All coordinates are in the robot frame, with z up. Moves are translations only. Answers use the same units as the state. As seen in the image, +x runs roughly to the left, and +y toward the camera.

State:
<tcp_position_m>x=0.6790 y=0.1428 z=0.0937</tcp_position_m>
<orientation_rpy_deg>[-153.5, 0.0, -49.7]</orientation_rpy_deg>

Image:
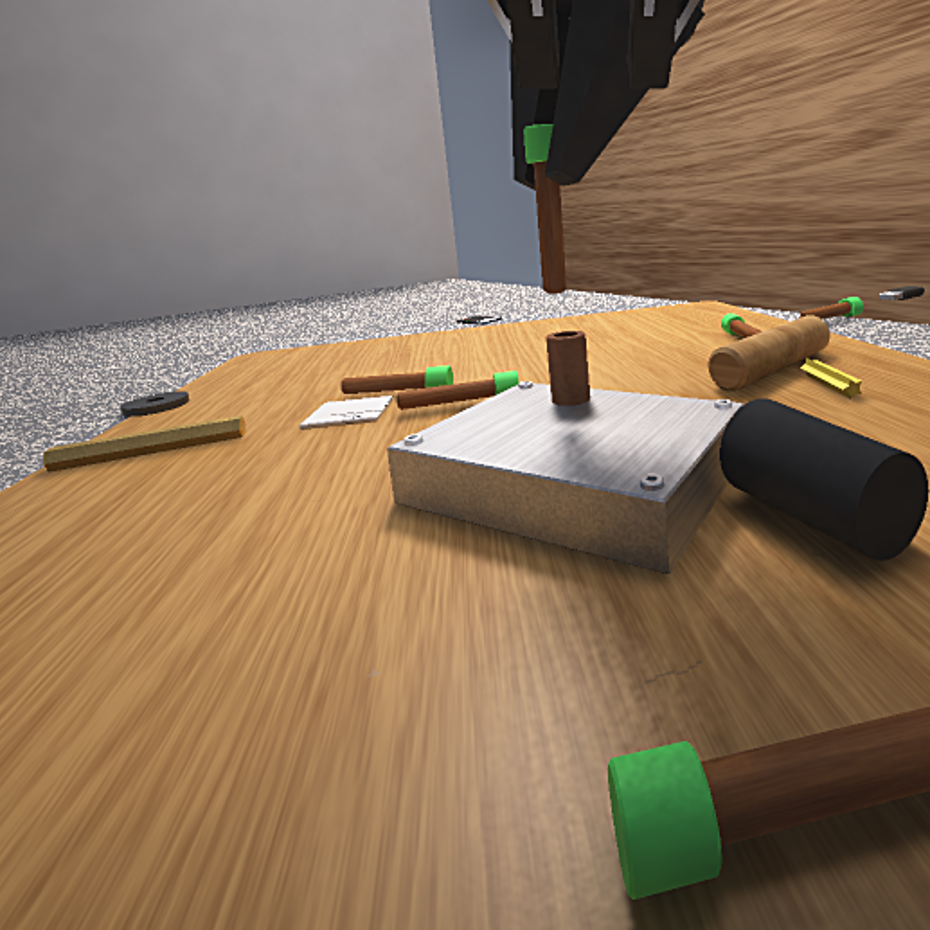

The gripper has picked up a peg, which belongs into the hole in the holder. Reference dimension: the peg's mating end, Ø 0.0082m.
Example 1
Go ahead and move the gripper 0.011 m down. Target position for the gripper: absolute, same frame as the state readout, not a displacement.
x=0.6790 y=0.1428 z=0.0827
